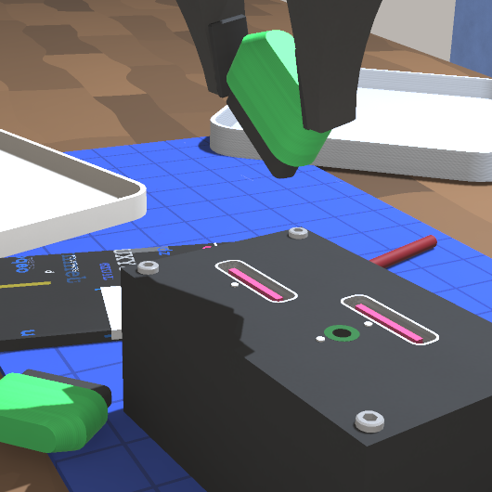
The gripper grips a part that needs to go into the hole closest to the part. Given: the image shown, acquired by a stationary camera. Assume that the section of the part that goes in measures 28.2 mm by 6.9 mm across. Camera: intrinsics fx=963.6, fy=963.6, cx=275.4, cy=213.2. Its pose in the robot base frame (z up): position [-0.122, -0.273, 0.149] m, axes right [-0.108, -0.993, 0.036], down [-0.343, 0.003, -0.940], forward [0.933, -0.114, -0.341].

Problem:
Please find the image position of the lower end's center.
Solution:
[259, 137]

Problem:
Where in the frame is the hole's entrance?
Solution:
[255, 280]

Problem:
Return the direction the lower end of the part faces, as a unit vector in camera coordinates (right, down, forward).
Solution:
[-0.36, 0.64, 0.68]

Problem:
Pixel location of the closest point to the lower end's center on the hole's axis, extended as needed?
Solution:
[259, 137]

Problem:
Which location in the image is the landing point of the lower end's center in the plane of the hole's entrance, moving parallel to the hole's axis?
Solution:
[254, 280]

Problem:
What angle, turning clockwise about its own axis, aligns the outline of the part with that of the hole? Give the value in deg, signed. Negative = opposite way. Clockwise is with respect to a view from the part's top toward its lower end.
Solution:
0

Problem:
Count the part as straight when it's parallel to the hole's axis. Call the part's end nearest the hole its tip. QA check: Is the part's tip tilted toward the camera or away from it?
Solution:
The tip is tilted 27° away from the camera.

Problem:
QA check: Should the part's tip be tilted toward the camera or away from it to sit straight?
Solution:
The tip should be tilted 27° toward the camera.

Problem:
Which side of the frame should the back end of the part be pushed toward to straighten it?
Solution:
Left

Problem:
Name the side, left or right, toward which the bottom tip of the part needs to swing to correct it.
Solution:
right

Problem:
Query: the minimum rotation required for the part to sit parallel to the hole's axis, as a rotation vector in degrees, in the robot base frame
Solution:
[-17, 28, 0]

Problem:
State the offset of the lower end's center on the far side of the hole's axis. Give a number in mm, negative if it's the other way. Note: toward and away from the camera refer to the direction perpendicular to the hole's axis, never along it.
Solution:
-0.3

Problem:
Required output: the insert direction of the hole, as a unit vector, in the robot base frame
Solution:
[0.00, 0.00, -1.00]

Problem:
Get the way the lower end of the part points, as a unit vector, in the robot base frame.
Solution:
[0.46, 0.28, -0.84]
